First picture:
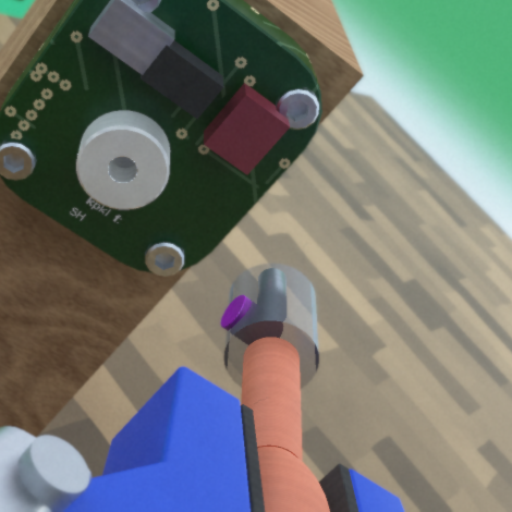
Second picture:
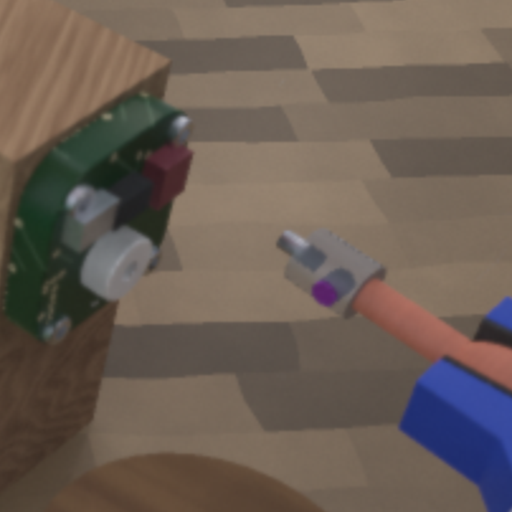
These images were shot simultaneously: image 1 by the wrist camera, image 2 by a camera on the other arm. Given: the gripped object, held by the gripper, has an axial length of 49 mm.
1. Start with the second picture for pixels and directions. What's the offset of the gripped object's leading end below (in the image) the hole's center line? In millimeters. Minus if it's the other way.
-18

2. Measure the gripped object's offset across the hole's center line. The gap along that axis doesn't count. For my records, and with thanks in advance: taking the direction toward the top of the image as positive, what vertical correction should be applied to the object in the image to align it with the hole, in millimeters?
-18 mm

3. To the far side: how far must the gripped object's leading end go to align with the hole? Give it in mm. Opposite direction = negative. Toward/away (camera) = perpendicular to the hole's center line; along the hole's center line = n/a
-11

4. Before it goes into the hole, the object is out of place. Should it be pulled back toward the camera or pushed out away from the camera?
Pulled back

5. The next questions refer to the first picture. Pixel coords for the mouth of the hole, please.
x=122, y=169

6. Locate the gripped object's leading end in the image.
x=272, y=279

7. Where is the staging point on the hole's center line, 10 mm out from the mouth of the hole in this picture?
x=118, y=204

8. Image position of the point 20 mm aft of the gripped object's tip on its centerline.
x=271, y=378

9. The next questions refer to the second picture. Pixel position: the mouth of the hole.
x=129, y=271

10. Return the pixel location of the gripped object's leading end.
x=282, y=238

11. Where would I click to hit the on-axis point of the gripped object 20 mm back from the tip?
x=382, y=305

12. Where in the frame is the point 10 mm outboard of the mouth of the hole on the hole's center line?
x=176, y=300

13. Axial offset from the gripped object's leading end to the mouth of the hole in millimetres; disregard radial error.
16 mm

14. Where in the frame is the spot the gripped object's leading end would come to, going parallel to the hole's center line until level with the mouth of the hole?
x=205, y=195

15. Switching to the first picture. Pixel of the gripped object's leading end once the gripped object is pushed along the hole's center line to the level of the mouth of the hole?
x=264, y=219
